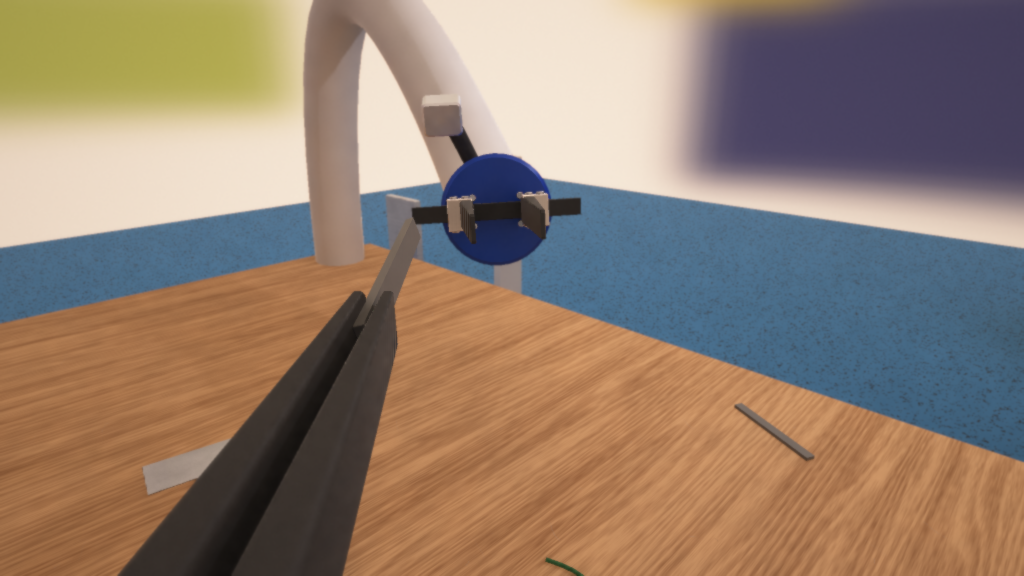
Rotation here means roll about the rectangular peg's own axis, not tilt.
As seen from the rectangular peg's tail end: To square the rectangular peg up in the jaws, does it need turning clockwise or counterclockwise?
Clockwise

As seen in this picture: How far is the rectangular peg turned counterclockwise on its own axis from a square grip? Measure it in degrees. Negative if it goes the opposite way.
17

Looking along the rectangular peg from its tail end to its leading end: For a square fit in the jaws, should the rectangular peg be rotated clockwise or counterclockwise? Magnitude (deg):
Clockwise, 17 deg
